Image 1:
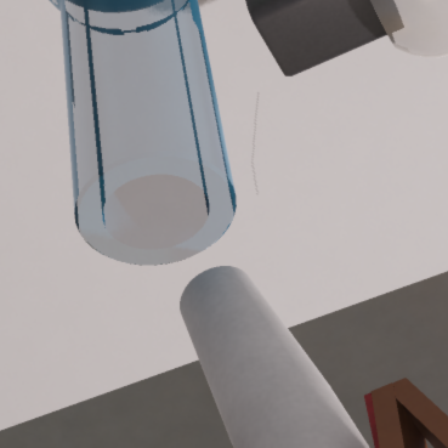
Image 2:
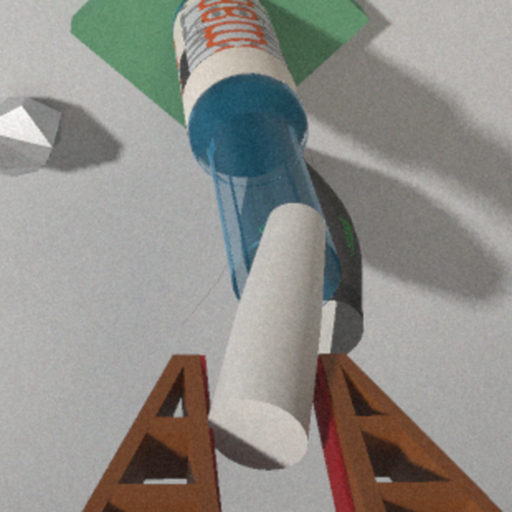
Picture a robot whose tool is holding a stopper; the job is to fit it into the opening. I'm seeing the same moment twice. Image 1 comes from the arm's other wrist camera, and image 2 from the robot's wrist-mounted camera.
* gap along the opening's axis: 3.7 mm

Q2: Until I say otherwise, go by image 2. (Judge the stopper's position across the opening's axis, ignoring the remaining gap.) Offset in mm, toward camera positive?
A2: 12.3 mm

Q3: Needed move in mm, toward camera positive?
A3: -12.3 mm
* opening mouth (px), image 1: x=156, y=212
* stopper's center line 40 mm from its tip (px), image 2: x=257, y=427
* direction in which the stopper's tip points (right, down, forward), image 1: [-0.27, -0.46, 0.85]
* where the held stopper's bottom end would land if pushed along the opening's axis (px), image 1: x=212, y=274
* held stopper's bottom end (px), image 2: x=296, y=226
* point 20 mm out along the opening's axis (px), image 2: x=308, y=362

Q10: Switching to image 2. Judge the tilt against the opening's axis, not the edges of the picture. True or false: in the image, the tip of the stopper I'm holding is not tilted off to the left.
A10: True

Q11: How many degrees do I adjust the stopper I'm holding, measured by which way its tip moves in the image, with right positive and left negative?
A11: -17°
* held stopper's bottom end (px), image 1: x=217, y=298
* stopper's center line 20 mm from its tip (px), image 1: x=280, y=412
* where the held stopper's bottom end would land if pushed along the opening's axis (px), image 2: x=292, y=213
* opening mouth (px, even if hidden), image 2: x=286, y=278

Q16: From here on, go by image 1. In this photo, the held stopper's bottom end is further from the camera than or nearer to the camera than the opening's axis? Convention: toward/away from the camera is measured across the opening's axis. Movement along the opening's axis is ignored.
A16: further

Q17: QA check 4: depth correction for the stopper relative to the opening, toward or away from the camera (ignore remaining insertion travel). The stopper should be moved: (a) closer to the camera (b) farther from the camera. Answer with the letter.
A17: a
